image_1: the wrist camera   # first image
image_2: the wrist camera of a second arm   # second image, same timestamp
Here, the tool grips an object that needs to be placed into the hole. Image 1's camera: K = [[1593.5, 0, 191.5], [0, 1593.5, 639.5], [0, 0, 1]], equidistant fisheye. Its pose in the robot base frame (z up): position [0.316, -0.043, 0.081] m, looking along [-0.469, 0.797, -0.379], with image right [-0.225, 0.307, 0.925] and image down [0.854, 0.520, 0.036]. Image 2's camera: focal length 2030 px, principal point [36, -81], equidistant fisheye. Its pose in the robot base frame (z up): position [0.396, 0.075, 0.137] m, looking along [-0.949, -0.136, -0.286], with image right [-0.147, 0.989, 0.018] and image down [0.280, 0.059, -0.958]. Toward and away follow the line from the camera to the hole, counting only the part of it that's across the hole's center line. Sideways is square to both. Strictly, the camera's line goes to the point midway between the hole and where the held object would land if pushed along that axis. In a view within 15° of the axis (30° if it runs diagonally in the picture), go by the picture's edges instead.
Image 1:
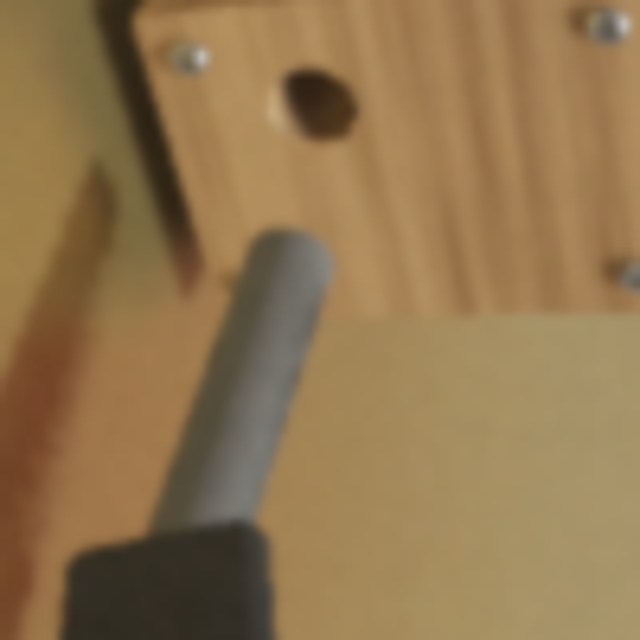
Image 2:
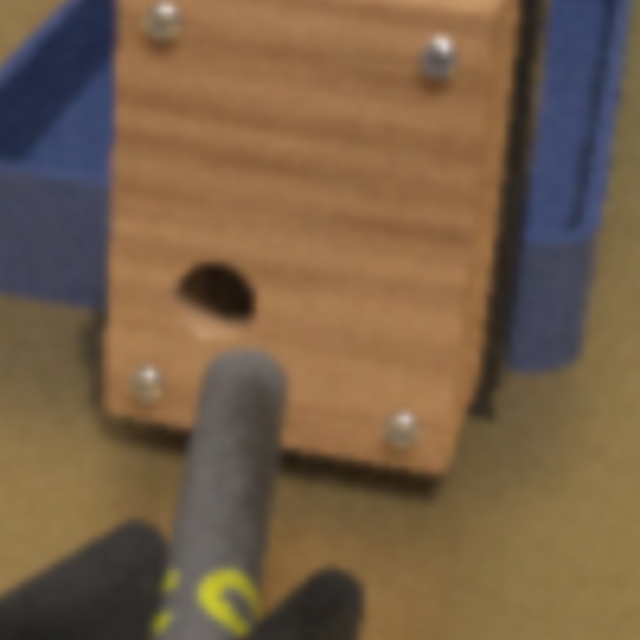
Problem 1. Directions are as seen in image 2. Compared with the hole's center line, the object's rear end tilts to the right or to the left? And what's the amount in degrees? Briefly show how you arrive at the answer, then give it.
Leading end at [245, 384]
30 mm back along its center line: [218, 545]
If it were straight, that would be at [161, 526]
The difference has a component of 58.3 px to the right
At about 10.31 px/mm, that's 58.3 / 10.31 = 5.7 mm
Its rear end leans asin(5.7 / 30) = 11° that way, so its leading end points to the left
So: right, 11 degrees
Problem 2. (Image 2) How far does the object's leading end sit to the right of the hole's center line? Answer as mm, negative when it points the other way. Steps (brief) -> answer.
Leading end at [245, 384], hole at [215, 300]
Gap along the axis ≈ 18.1 mm
Pushed straight in, it lands at [286, 312]
Its miss has a component of 66.8 px to the right
Scale that way ≈ 8.49 px/mm
Offset = 66.8 / 8.49 = 7.9 mm
So: 7.9
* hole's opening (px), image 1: [312, 107]
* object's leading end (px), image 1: [291, 258]
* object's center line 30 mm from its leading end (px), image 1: [216, 480]
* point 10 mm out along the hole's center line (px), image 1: [291, 150]
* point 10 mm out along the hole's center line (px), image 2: [191, 338]
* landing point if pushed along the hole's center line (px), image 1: [329, 172]
